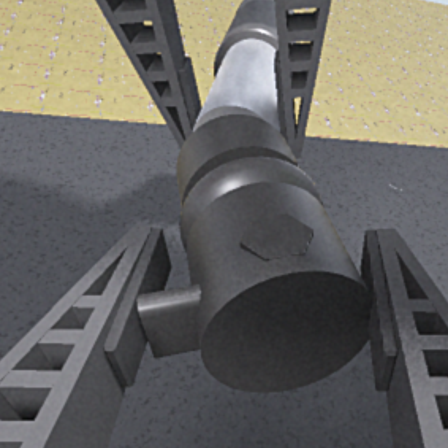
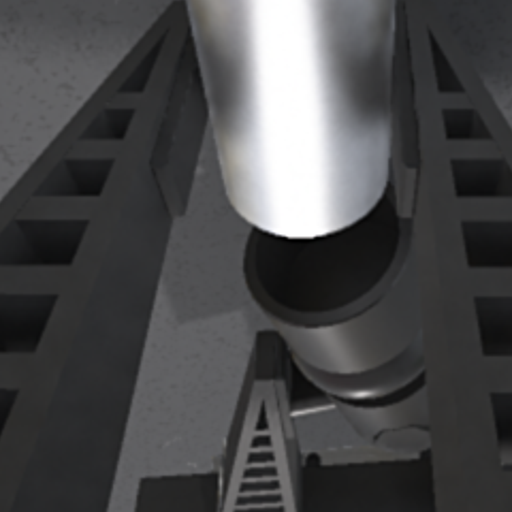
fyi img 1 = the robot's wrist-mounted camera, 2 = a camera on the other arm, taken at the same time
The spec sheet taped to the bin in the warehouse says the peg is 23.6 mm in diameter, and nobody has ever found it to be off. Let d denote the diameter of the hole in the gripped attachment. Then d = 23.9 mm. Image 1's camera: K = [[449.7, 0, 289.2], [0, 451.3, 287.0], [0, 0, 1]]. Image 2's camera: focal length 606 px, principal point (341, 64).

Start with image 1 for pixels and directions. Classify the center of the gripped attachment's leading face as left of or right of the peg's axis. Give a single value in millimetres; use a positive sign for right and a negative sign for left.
1.6

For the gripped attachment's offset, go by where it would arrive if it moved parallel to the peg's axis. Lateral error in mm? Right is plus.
1.6 mm

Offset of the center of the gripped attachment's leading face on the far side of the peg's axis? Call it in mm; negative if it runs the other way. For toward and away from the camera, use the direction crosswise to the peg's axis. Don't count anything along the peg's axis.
-2.3

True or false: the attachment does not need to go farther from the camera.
False

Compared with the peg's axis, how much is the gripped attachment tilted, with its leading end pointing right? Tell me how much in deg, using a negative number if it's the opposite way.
-16

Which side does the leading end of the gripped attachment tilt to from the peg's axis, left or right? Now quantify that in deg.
Left, 16°
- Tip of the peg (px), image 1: (234, 149)
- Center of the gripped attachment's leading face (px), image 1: (235, 170)
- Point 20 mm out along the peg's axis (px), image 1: (224, 188)
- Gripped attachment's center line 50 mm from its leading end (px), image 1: (285, 321)
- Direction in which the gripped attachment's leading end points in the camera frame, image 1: [-0.25, -0.68, 0.69]
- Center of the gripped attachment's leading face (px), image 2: (325, 239)
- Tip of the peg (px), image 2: (306, 167)
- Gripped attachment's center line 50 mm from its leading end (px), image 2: (399, 369)
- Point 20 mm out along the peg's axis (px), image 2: (313, 250)
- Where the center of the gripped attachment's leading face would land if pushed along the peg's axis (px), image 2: (322, 175)
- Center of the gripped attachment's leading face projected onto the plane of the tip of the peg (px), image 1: (242, 143)
